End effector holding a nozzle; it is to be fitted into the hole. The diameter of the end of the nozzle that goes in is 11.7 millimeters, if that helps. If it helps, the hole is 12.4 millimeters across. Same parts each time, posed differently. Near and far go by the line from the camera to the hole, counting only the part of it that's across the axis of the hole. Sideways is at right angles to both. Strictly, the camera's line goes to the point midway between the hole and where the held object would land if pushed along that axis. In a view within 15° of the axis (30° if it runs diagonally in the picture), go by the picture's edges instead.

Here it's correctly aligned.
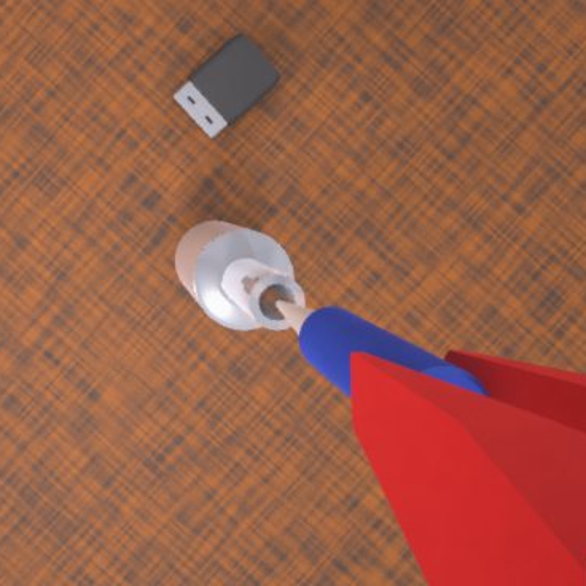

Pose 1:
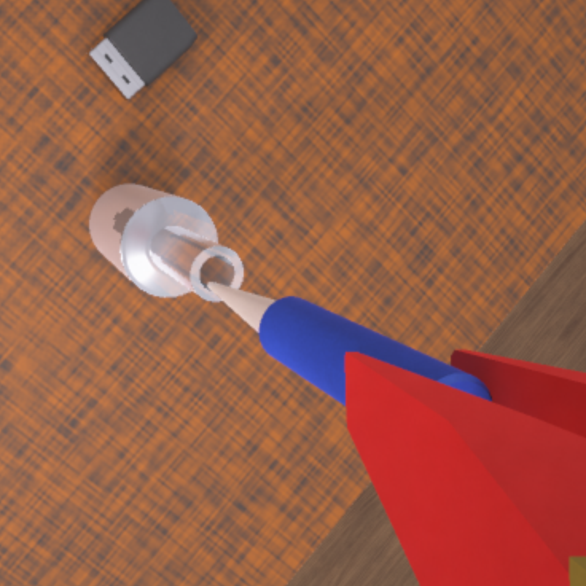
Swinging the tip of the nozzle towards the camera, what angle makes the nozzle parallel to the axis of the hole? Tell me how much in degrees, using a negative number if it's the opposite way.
-2

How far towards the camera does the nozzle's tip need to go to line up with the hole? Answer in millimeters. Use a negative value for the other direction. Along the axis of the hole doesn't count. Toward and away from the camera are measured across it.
-1

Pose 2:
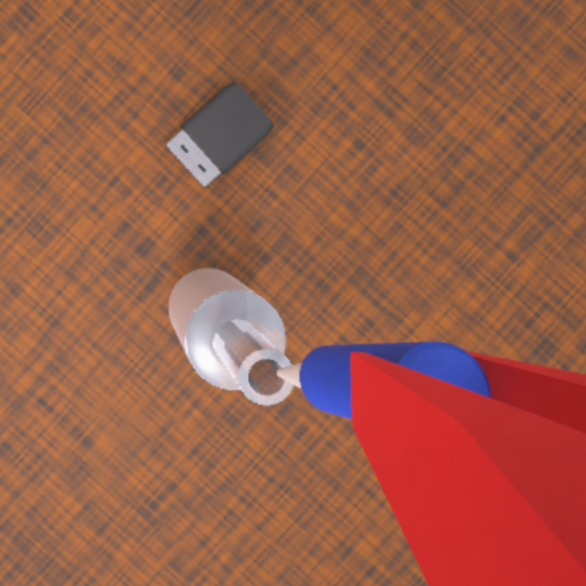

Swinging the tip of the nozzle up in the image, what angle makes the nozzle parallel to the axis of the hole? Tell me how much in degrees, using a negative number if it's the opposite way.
15

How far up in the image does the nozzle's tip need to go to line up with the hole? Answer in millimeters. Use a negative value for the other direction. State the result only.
-3

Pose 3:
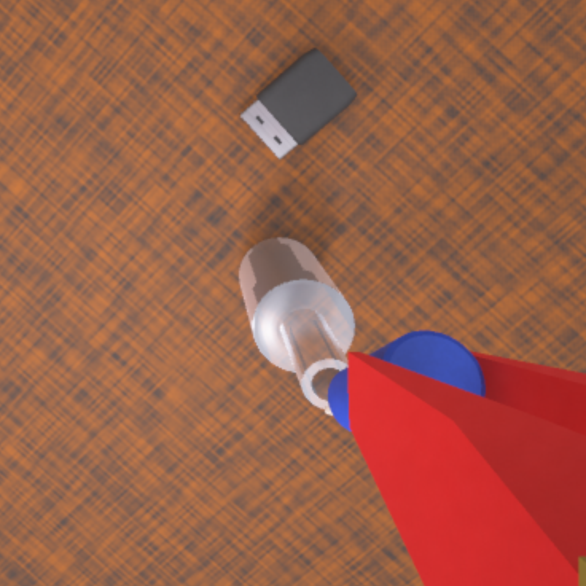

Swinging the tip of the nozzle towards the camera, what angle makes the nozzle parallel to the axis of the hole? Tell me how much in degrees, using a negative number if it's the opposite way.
30

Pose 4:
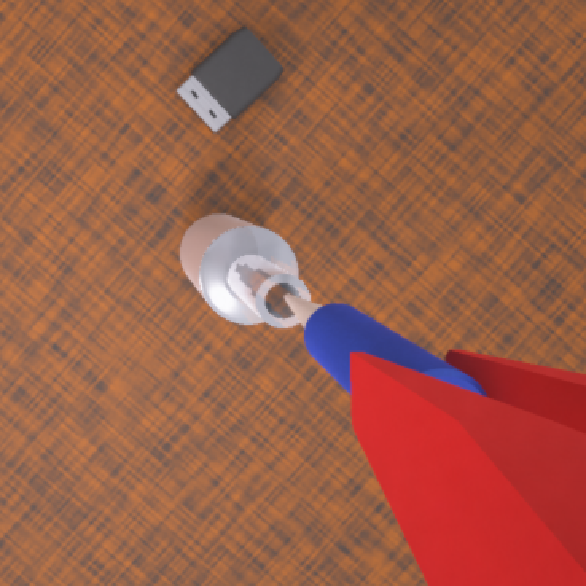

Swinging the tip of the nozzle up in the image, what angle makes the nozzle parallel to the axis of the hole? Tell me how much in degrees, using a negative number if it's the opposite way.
0

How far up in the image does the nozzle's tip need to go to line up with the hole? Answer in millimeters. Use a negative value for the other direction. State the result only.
-3

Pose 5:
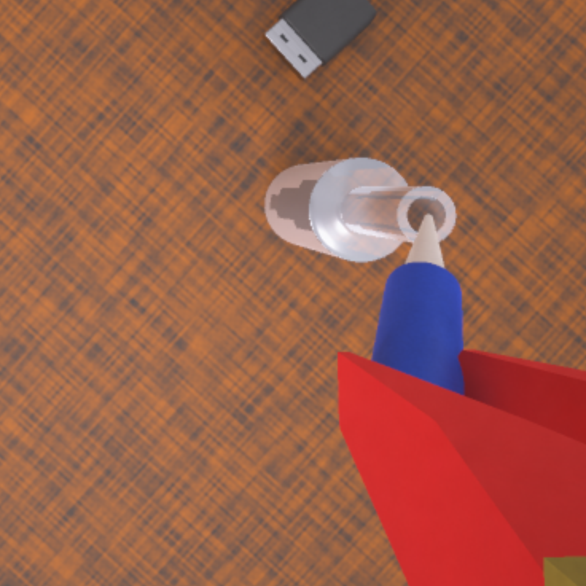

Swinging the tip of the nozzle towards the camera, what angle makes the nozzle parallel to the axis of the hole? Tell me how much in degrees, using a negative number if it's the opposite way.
27

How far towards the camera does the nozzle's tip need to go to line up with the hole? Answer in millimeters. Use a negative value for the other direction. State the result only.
-4

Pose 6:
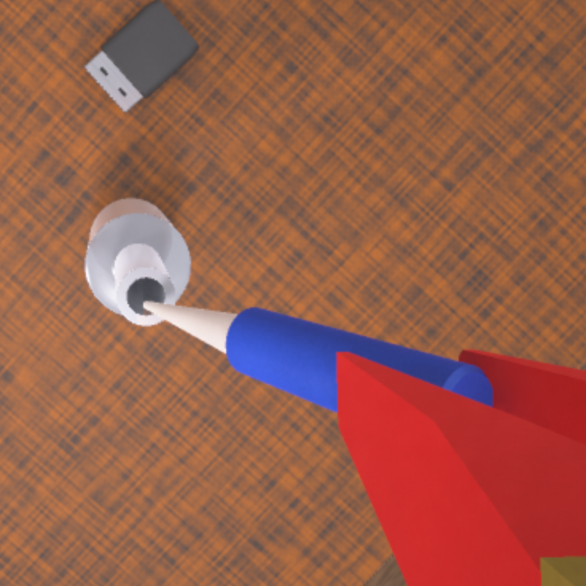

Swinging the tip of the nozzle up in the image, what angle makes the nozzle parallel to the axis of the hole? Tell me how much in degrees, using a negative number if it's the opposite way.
2

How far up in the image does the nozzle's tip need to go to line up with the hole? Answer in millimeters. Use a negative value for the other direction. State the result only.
2
